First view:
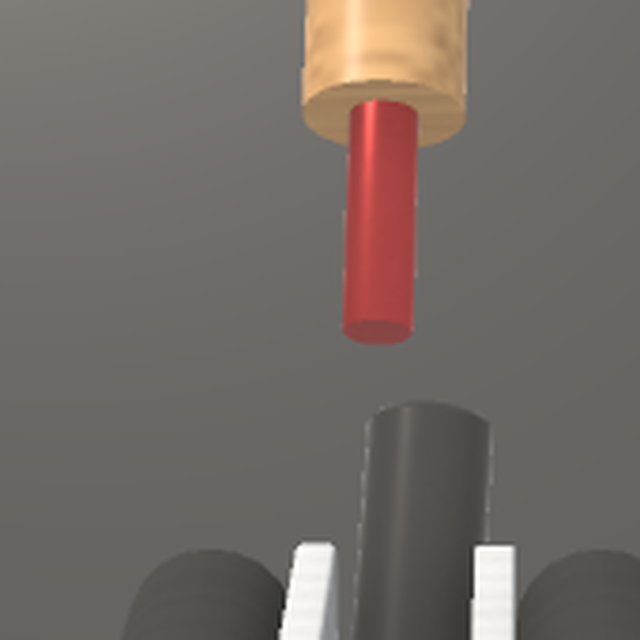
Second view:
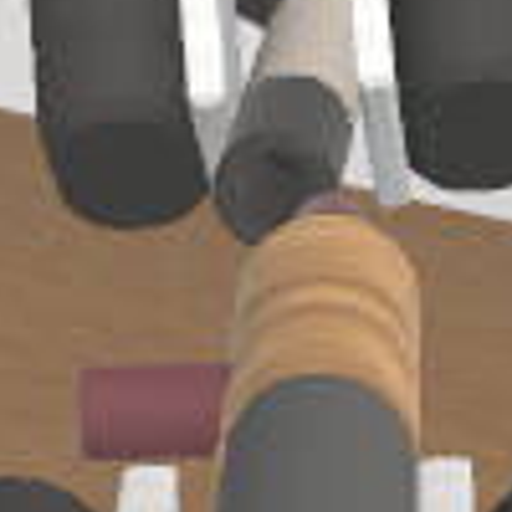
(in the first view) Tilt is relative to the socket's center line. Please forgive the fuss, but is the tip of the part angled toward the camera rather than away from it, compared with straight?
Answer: Yes

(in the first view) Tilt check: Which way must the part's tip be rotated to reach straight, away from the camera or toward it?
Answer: The tip must be rotated 2° away from the camera.

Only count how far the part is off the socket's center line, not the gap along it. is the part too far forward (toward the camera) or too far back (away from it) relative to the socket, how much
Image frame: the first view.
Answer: too far back, 1.2 mm

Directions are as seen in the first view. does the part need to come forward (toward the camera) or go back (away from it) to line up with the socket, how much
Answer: forward, 1.2 mm

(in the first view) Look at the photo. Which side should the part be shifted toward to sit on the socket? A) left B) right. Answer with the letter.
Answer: B

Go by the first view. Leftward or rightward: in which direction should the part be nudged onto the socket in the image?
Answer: Rightward

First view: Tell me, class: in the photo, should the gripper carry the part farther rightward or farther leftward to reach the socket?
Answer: It should carry it farther rightward.

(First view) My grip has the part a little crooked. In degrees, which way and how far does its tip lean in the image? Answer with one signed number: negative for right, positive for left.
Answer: -2°

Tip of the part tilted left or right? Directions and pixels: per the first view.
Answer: Right

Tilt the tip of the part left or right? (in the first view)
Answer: Left
